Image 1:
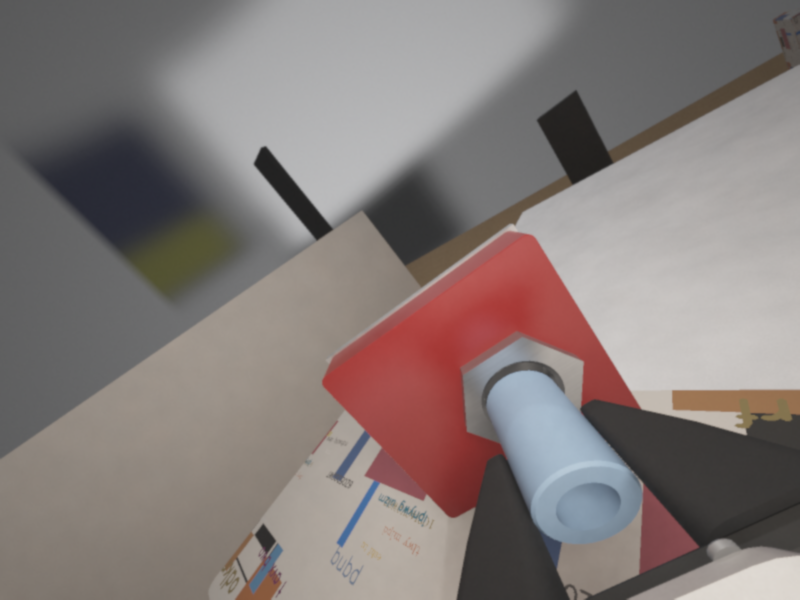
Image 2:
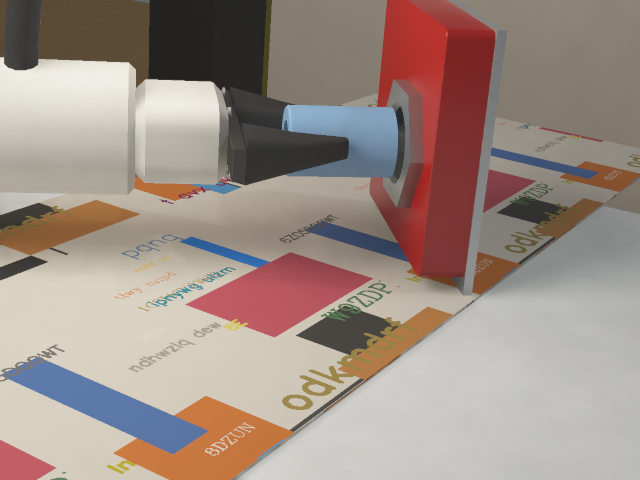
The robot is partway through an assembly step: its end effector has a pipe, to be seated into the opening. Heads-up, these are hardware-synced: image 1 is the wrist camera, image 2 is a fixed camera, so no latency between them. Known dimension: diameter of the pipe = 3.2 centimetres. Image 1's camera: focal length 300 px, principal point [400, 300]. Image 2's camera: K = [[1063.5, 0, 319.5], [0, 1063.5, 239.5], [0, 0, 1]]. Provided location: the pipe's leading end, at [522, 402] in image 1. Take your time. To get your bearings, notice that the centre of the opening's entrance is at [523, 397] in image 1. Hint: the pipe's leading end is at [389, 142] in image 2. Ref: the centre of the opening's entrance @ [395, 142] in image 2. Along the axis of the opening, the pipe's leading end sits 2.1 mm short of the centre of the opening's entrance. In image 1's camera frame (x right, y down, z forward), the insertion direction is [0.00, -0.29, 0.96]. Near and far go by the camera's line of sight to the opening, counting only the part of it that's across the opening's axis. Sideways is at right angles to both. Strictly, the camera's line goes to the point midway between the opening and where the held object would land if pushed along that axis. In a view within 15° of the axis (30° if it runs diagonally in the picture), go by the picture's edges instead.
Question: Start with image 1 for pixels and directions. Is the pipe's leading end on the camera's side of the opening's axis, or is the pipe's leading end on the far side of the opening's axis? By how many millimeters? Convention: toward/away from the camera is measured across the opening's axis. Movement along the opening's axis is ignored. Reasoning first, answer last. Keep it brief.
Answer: Image 1: leading end at [522, 402], opening at [523, 397]
Image 2: leading end at [389, 142], opening at [395, 142]
Let g be the gap along the axis, d the offset away from image 1's camera, and s the offset to the right in image 1
s ≈ -1.1 mm
In image 1 it looks 1.6 mm out along the axis: 0.65 g + 0.76 d = 1.6
In image 2 it looks 2.4 mm out along the axis: 0.97 g + 0.08 d - 0.22 s = 2.4
Solving: g = 2.2 mm, d = 0.2 mm
So: 0.2 mm to the far side

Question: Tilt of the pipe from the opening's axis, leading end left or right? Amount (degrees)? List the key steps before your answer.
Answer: Leading end at [522, 402]
30 mm back along its center line: [557, 457]
If it were straight, that would be at [557, 456]
The difference has a component of 0.4 px left
At about 2.95 px/mm, that's 0.4 / 2.95 = 0.1 mm
Its tail end leans asin(0.1 / 30) = 0° that way
So: 0 deg

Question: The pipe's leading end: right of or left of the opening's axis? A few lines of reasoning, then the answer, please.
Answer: Leading end at [522, 402], opening at [523, 397]
Gap along the axis ≈ 2.1 mm
Pushed straight in, it lands at [521, 399]
Its miss has a component of 2.6 px left
Scale that way ≈ 2.28 px/mm
Offset = 2.6 / 2.28 = 1.1 mm
So: left
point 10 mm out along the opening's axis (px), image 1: [532, 412]
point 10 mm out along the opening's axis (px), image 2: [373, 142]
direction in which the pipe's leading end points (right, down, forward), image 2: [0.99, 0.00, 0.16]
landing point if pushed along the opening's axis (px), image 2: [394, 142]
